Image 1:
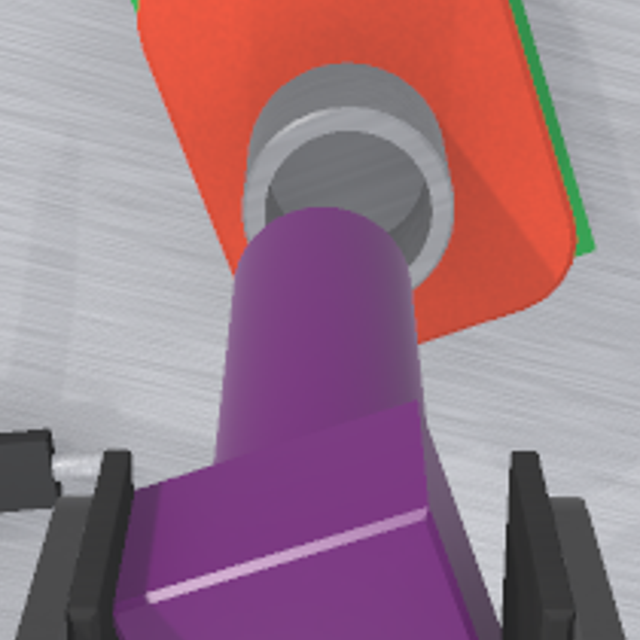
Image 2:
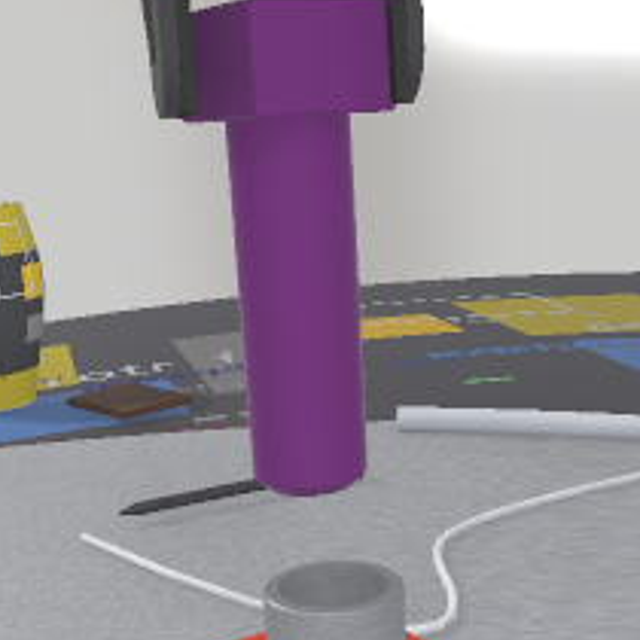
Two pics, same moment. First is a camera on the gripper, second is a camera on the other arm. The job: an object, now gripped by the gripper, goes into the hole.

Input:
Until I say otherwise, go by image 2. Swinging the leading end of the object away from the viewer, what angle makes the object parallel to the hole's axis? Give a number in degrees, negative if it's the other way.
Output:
-1
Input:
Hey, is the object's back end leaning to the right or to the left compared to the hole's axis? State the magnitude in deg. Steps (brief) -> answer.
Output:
Leading end at [311, 482]
50 mm back along its center line: [289, 148]
If it were straight, that would be at [288, 148]
The difference has a component of 1.3 px to the right
At about 7.27 px/mm, that's 1.3 / 7.27 = 0.2 mm
Its back end leans asin(0.2 / 50) = 0° that way
Final answer: 0 degrees
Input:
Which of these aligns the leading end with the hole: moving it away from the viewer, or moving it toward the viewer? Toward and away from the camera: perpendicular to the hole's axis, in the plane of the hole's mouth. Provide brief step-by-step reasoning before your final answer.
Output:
Image 2: leading end at [311, 482], hole at [333, 585]
Image 1: leading end at [322, 284], hole at [348, 213]
Let g be the gap along the axis, d the offset away from image 2's camera, and s the offset to the right in image 2
s ≈ -2.4 mm
In image 2 it looks 15.7 mm out along the axis: 0.92 g + 0.38 d = 15.7
In image 1 it looks 6.7 mm out along the axis: 0.32 g - 0.92 d + 0.22 s = 6.7
Solving: g = 17.8 mm, d = -1.7 mm
Final answer: Away
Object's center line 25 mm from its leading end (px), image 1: [322, 393]
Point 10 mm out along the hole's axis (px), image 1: [349, 245]
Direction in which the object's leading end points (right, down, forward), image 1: [0.00, -0.49, 0.87]
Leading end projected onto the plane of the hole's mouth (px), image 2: [318, 590]
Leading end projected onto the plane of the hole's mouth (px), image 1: [322, 224]
